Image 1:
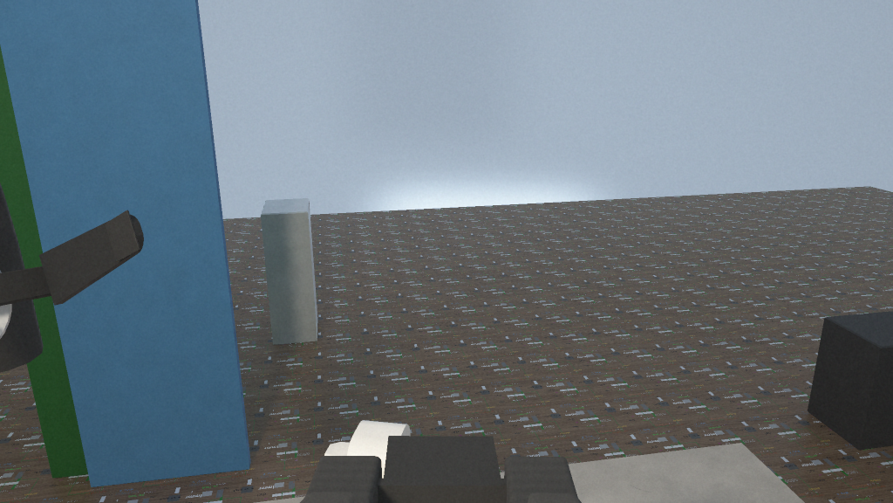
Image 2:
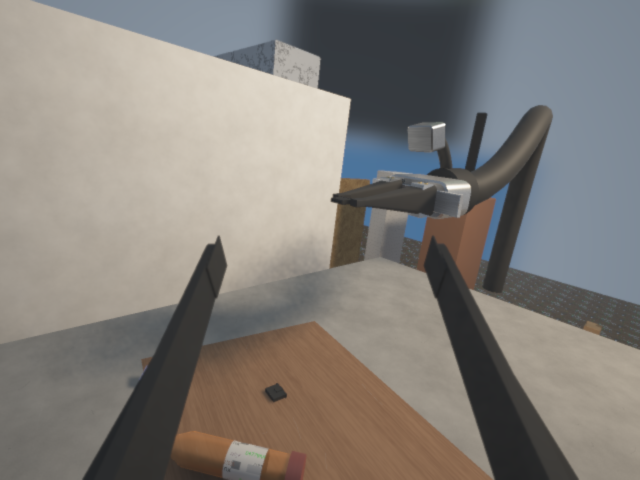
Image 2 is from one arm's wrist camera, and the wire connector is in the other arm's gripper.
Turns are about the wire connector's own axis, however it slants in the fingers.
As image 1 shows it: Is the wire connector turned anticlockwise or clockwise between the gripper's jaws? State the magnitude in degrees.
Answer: clockwise, 2°
